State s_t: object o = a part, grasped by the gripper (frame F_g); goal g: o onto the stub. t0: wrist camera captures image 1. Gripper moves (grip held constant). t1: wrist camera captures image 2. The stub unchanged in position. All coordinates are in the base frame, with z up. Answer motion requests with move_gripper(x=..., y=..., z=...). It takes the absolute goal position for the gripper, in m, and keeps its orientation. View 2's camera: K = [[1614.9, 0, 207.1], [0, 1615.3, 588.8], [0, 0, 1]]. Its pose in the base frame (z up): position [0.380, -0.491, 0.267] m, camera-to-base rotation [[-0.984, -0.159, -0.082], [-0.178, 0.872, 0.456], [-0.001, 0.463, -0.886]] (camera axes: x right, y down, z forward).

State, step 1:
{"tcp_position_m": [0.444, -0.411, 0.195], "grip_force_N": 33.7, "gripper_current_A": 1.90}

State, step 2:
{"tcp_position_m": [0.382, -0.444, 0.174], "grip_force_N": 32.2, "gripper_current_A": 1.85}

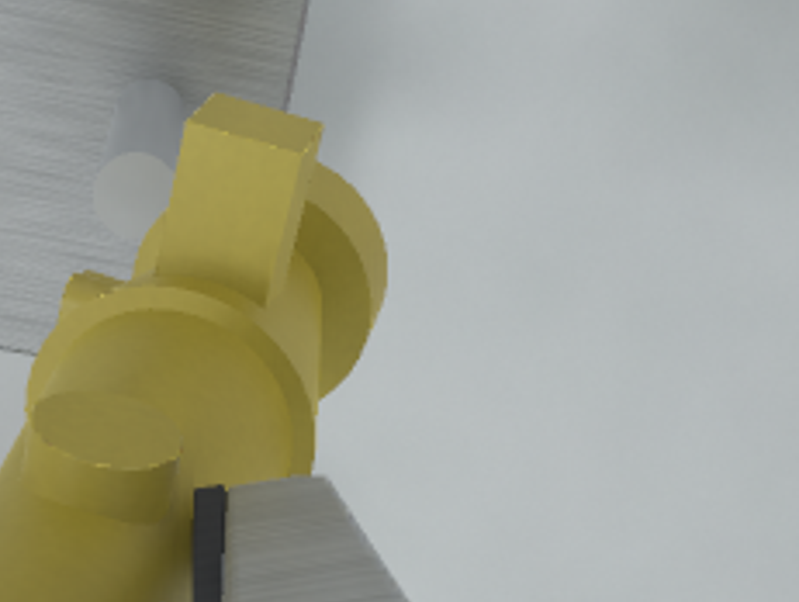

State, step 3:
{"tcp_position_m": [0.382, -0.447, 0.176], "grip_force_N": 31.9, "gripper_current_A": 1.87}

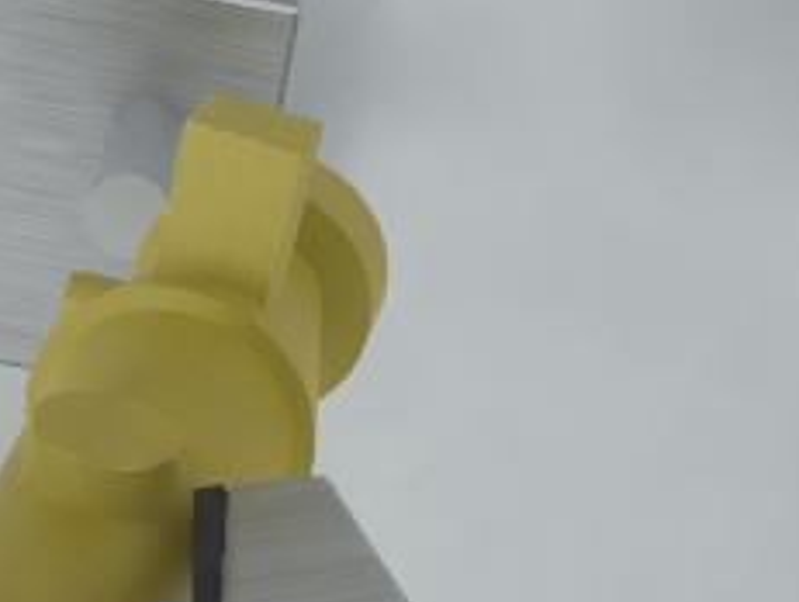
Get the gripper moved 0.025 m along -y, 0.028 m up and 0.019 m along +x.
move_gripper(x=0.401, y=-0.472, z=0.204)
